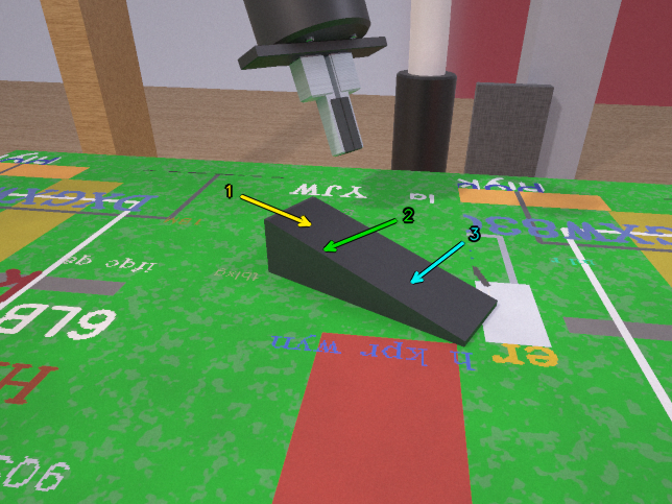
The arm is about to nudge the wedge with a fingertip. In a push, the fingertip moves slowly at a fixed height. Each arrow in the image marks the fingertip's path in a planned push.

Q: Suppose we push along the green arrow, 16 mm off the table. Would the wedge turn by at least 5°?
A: Yes
